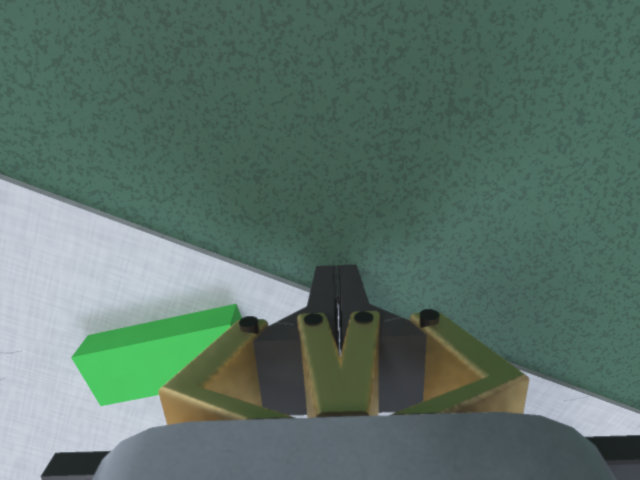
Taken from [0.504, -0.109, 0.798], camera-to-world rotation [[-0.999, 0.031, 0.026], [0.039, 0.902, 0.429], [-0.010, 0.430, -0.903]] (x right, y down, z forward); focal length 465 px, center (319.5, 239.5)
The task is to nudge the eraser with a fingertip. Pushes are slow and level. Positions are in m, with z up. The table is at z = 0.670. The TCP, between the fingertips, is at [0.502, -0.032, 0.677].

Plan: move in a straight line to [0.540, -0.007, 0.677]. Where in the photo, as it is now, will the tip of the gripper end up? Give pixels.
[224, 363]

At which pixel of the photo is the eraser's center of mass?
[167, 355]

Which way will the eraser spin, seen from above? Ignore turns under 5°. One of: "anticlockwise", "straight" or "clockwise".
clockwise

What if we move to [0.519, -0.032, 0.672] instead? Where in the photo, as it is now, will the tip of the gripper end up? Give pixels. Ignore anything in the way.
[285, 290]
